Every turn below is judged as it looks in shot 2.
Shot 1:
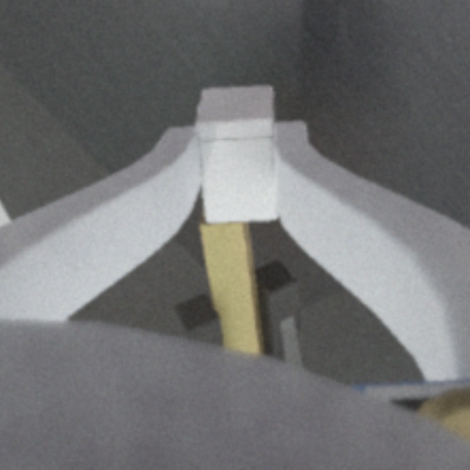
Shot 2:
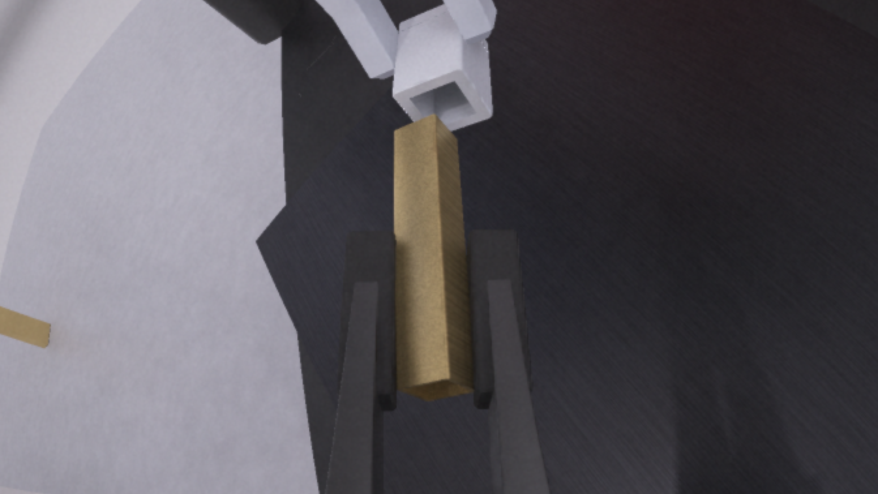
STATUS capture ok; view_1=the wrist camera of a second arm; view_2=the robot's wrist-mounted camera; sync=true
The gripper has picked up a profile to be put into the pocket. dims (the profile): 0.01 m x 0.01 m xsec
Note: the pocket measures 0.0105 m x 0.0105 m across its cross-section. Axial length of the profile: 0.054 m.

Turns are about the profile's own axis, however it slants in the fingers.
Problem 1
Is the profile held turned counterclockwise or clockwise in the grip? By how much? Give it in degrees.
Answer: 30° counterclockwise
